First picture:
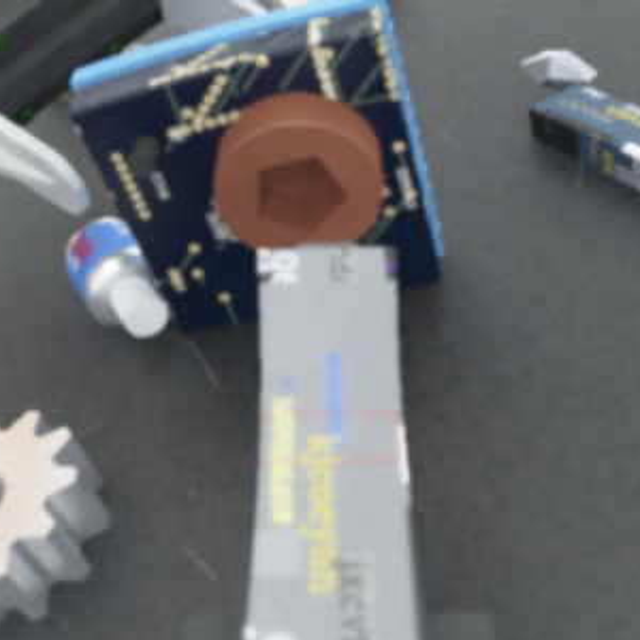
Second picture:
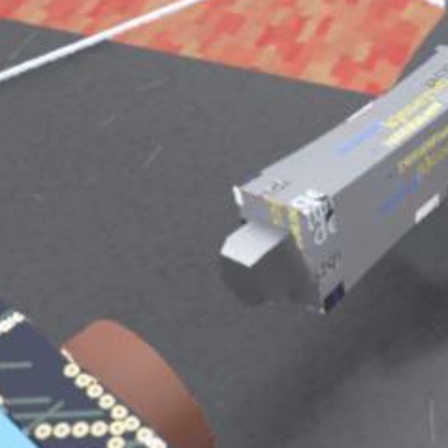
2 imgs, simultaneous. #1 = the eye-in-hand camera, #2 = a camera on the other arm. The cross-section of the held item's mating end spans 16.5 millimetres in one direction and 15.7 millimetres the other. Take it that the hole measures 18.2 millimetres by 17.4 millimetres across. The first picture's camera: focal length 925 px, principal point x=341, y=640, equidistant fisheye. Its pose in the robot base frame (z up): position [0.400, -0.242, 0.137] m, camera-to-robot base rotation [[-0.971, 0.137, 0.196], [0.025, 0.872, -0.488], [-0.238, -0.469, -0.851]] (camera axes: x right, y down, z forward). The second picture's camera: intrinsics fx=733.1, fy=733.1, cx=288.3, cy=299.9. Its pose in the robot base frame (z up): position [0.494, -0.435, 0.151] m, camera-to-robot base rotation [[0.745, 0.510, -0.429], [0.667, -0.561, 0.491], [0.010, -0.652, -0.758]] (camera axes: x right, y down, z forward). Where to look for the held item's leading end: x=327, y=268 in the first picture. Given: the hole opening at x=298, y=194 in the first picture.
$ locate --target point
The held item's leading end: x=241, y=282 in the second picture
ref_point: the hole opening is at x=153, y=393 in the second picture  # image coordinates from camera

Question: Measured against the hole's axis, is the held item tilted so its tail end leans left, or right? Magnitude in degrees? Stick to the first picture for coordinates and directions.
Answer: Right, 0.1°
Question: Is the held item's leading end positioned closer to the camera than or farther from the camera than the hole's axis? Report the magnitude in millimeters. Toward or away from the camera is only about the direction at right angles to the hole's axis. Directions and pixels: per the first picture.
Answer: Closer, 3.4 mm
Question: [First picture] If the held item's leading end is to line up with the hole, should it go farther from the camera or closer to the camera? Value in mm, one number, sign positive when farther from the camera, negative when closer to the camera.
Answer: 3.4
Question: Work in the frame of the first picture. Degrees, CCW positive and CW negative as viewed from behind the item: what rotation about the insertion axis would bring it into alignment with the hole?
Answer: 13.3°
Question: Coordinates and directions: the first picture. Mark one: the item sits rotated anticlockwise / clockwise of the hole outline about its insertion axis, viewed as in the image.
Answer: clockwise
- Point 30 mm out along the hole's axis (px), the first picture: x=297, y=290
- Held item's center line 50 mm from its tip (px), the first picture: x=333, y=502
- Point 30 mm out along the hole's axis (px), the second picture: x=267, y=299
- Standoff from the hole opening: 28.4 mm
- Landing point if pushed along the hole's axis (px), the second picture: x=130, y=369
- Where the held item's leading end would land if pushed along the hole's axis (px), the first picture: x=325, y=180
